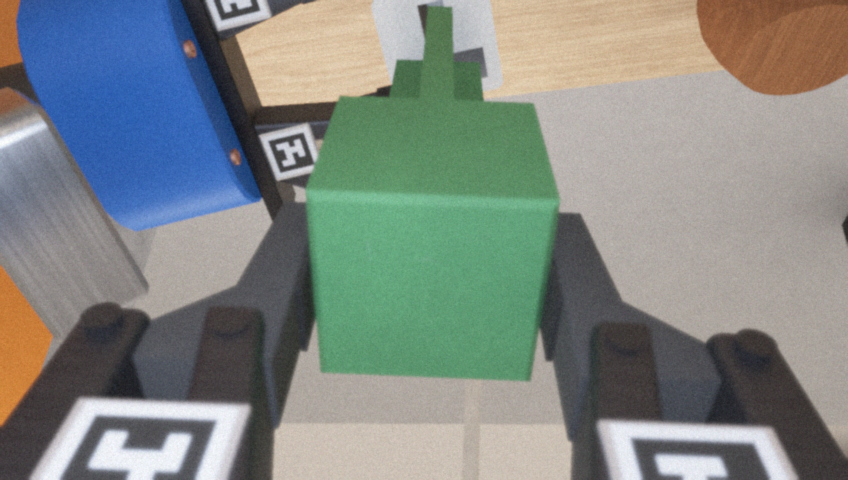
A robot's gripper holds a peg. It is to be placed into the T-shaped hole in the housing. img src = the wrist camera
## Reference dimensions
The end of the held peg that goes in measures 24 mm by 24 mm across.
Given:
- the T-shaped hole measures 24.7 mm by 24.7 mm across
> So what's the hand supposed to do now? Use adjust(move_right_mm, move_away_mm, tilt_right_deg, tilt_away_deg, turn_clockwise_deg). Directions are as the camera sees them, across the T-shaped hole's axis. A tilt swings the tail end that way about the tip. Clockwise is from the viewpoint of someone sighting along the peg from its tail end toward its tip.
adjust(0.1, 0.0, 0, 0, -14)
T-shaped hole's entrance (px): (438,45)
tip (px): (438,47)
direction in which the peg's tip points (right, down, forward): [0.03, -0.56, 0.83]
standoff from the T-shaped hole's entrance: 0.002 m
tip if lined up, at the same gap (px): (438,47)
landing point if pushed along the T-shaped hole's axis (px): (438,45)
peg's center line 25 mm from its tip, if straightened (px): (437,78)
